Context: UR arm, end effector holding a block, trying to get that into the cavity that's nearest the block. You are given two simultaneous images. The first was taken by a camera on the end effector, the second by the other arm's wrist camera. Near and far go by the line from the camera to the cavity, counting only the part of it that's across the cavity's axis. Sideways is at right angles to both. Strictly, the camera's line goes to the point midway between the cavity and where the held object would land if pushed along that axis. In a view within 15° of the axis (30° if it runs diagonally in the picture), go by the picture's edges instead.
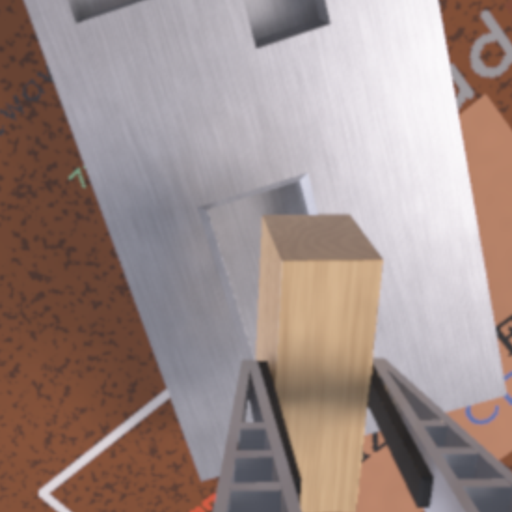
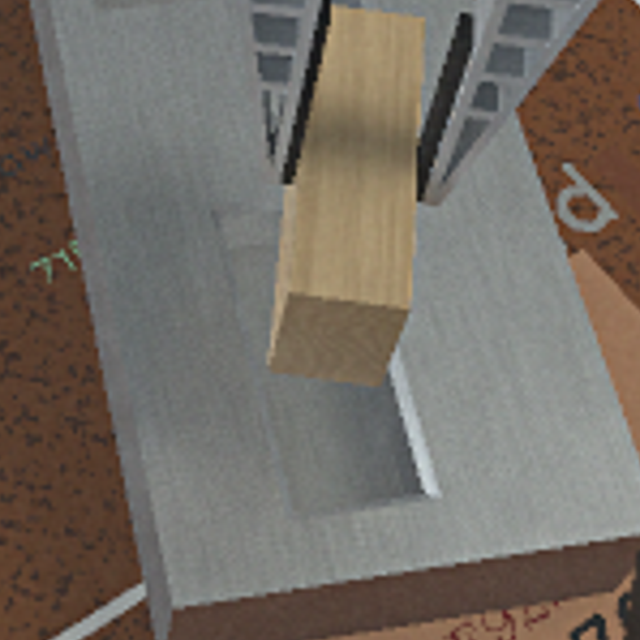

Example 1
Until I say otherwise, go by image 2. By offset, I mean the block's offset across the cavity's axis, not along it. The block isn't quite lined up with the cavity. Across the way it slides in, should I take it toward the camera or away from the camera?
toward

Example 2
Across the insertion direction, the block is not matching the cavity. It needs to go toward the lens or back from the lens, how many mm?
Toward the lens, 5.6 mm.

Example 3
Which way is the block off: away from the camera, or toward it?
away

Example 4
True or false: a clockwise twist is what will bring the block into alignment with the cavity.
False

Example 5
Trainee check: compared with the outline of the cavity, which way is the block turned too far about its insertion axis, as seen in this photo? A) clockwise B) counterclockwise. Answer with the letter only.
A

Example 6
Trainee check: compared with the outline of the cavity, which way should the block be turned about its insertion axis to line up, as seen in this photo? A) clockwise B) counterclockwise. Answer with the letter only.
B

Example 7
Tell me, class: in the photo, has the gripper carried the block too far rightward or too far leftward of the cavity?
It has carried it too far leftward.
